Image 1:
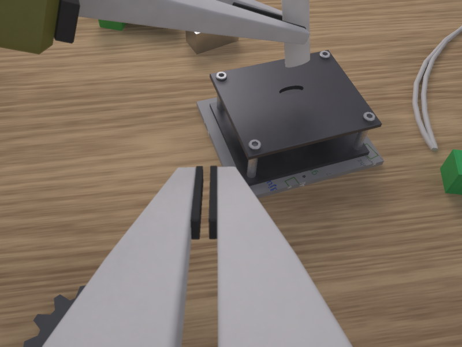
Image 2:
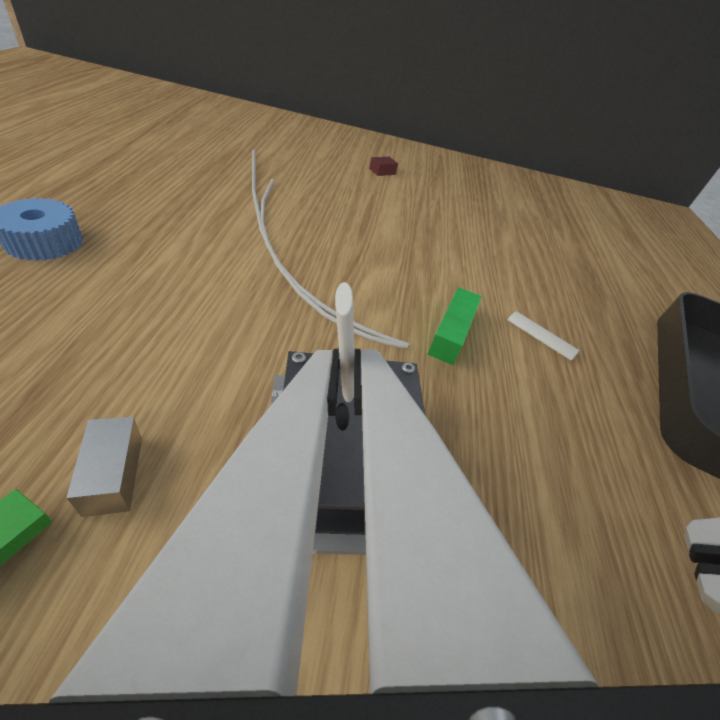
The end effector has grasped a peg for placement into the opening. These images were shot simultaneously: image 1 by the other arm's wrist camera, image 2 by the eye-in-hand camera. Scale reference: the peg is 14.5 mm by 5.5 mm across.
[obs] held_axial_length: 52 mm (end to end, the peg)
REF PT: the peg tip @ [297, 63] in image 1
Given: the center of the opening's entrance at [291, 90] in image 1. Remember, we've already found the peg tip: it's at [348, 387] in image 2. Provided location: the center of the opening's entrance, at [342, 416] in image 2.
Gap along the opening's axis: 19 mm
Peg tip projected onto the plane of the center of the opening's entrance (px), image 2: [342, 414]
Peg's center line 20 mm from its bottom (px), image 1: [296, 29]
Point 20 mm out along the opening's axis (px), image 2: [349, 387]
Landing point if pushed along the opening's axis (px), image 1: [292, 89]
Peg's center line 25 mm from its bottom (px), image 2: [346, 350]
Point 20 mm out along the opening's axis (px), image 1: [296, 62]

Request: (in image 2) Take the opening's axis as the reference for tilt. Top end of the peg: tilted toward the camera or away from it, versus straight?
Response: Toward

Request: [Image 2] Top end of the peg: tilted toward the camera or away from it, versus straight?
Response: Toward
